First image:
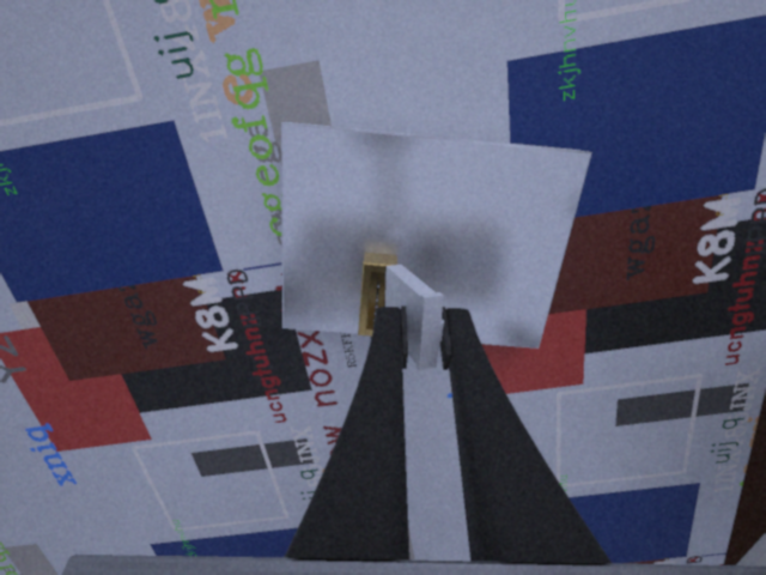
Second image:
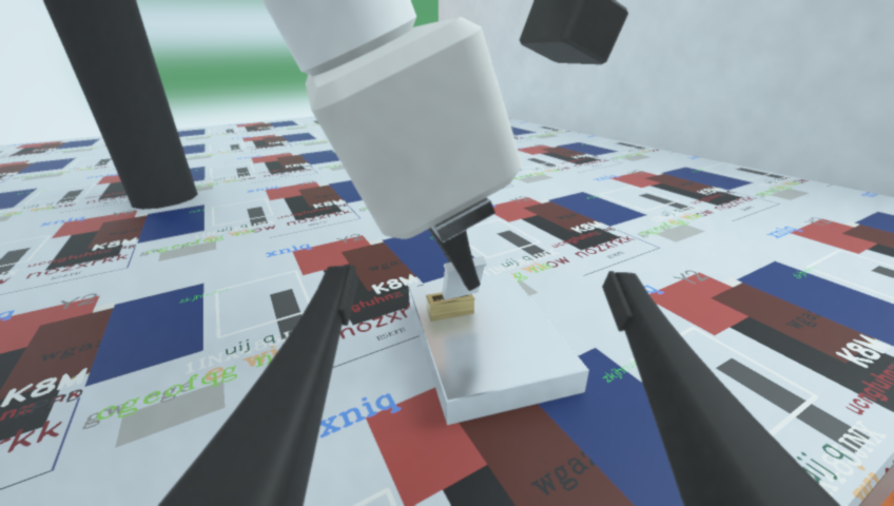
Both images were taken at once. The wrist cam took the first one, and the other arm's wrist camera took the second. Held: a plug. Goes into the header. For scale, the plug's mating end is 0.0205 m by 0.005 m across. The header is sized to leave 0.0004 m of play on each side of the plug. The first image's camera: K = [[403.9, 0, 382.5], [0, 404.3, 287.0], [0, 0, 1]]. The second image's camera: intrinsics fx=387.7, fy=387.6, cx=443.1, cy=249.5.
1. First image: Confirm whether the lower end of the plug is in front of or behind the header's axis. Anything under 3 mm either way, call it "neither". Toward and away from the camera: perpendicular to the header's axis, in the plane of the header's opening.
In front

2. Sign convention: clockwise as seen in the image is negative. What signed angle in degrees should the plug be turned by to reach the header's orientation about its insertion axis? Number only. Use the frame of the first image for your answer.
-4

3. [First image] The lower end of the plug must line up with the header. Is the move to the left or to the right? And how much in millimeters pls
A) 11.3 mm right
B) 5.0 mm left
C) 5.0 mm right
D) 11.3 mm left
B

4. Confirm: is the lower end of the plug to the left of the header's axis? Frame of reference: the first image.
No

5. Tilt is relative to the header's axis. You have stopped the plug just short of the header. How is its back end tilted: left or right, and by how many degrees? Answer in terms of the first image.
Right, 21°

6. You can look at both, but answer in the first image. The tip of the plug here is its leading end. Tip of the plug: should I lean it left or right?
Right.

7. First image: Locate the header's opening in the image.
[377, 302]

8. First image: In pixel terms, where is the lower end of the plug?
[392, 294]

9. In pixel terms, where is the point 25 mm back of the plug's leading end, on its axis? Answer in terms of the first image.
[428, 331]

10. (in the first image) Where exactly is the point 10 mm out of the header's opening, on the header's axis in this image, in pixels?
[376, 315]

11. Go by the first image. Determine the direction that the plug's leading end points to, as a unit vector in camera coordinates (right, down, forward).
[-0.37, -0.38, 0.85]

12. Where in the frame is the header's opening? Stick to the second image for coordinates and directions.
[450, 295]

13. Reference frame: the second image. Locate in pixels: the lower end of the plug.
[460, 293]

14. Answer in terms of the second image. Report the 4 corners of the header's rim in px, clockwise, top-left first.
[431, 296], [465, 290], [468, 295], [433, 301]

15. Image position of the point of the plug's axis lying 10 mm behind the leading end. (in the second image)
[462, 282]

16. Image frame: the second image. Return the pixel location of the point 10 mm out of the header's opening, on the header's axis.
[449, 281]

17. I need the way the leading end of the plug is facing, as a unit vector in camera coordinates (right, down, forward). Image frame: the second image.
[-0.08, 0.67, 0.74]

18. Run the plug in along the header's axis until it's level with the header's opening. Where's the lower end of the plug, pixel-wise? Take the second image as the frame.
[460, 298]

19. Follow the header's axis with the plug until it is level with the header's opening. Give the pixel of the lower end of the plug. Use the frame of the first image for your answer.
[392, 290]
